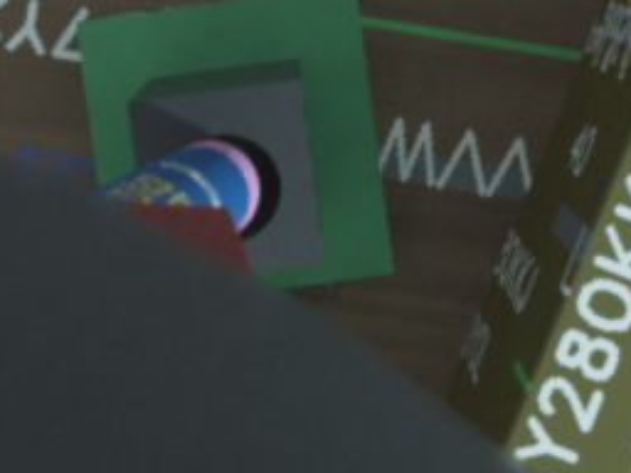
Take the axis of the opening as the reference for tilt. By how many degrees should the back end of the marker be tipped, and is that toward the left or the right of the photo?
4.8°, toward the right.
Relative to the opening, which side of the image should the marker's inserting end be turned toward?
Left
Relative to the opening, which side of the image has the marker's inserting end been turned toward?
Right
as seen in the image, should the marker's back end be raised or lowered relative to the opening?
it should be lowered.
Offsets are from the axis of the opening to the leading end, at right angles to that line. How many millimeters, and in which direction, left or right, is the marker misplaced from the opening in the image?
2.4 mm, left
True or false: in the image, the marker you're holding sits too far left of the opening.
True
